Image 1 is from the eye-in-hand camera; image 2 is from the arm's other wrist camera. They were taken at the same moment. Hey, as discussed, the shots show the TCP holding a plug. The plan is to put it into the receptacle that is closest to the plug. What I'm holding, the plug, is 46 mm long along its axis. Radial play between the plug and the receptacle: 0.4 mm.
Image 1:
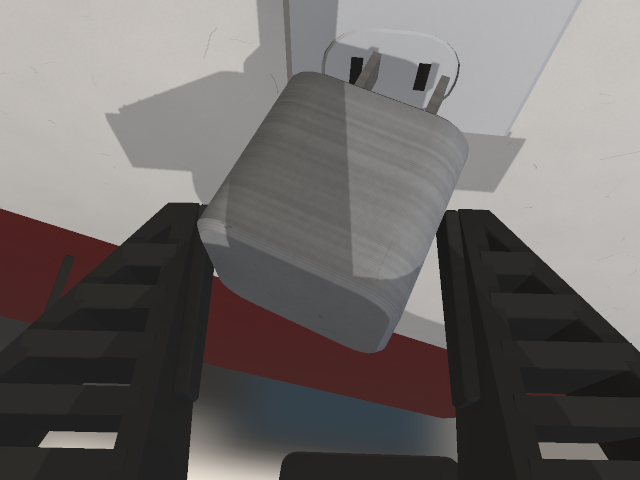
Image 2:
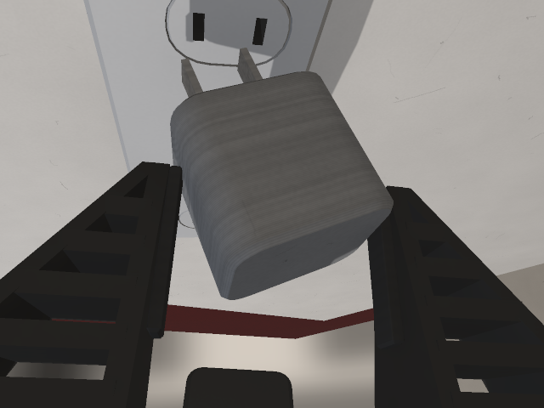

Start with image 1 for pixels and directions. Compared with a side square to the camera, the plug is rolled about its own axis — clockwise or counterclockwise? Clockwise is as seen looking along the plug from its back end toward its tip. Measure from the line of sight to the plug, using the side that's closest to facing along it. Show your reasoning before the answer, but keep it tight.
Across its tip, its midline runs from [372, 62] to [446, 89]
Square to the camera, that would run from [373, 57] to [444, 93]
So it's rolled about 10° counterclockwise
=> Counterclockwise
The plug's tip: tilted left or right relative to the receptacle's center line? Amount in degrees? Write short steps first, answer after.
Tip at [409, 75]
30 mm back along its center line: [340, 207]
If it were straight, that would be at [402, 221]
The difference has a component of 62.9 px left
At about 6.49 px/mm, that's 62.9 / 6.49 = 9.7 mm
Its back end leans asin(9.7 / 30) = 19° that way, so its tip points right
=> Right, 19 deg
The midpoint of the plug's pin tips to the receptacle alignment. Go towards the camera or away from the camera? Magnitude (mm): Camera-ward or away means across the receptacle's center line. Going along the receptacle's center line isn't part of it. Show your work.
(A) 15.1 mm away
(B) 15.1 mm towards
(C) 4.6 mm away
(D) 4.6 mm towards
Image 1: tip at [409, 75], receptacle at [388, 74]
Image 2: tip at [213, 63], receptacle at [229, 29]
Let g be the gap along the axis, d the offset away from image 1's camera, and s the offset to the right in image 1
s ≈ 3.7 mm
In image 1 it looks 0.1 mm out along the axis: 0.71 g + 0.71 d - 0.02 s = 0.1
In image 2 it looks 6.6 mm out along the axis: 0.67 g - 0.74 d = 6.6
Solving: g = 4.8 mm, d = -4.6 mm
=> C
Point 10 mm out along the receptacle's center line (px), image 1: [386, 114]
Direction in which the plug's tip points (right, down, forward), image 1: [0.43, -0.81, 0.39]
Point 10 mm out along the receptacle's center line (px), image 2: [231, 66]
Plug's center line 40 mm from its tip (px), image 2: [289, 225]
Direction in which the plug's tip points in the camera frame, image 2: [-0.39, -0.84, 0.37]
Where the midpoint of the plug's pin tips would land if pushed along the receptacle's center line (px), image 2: [213, 46]
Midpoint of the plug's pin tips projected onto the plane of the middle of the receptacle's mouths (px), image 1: [409, 56]
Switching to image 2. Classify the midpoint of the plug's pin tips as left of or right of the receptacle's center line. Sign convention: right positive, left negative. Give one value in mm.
-3.6
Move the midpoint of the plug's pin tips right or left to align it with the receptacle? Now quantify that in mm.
Right, 3.6 mm
